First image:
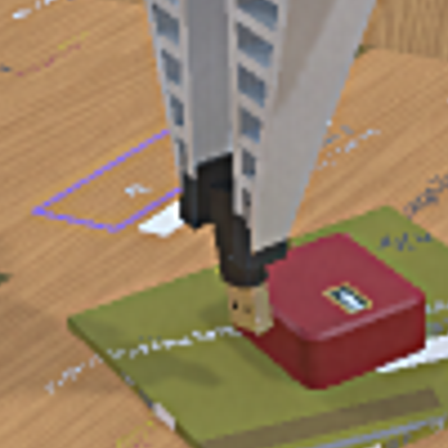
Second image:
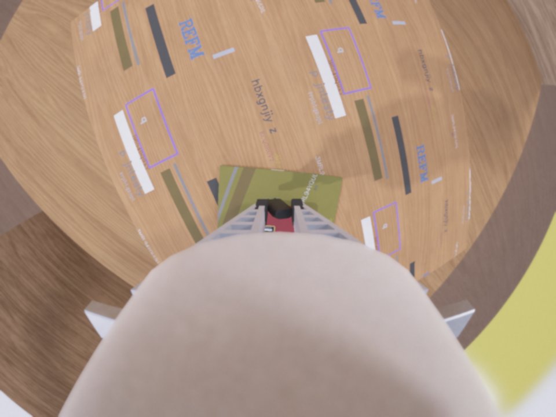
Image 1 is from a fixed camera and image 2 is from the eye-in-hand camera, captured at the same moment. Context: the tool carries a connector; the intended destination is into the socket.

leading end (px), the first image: (252, 325)
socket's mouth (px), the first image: (348, 298)
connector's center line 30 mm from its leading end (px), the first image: (233, 210)
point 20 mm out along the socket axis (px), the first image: (345, 226)
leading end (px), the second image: (269, 199)
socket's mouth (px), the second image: (266, 229)
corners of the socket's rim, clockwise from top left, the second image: (259, 225), (274, 226), (273, 232), (258, 231)
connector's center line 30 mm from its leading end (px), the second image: (280, 211)
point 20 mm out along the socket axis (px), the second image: (268, 240)
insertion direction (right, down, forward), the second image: [-0.13, -0.32, 0.94]
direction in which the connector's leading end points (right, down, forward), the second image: [-0.28, -0.28, 0.92]
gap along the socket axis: 3 mm
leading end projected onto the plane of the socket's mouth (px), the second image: (269, 198)
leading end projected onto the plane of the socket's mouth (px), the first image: (253, 335)
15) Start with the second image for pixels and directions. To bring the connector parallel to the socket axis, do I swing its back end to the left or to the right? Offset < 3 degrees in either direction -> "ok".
left
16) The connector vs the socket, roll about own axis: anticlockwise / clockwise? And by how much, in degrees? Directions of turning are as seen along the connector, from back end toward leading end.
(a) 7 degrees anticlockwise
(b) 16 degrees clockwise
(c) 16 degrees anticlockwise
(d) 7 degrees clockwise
a
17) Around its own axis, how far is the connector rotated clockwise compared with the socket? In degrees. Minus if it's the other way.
-7
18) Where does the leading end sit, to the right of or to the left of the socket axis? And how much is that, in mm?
right, 9 mm
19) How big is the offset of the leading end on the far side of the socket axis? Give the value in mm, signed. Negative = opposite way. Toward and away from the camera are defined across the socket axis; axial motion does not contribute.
-25
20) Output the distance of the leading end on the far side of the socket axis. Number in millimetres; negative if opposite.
-25
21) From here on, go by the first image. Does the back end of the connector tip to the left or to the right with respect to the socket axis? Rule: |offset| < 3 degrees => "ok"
left
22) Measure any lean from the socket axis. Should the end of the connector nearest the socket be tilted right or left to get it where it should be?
left
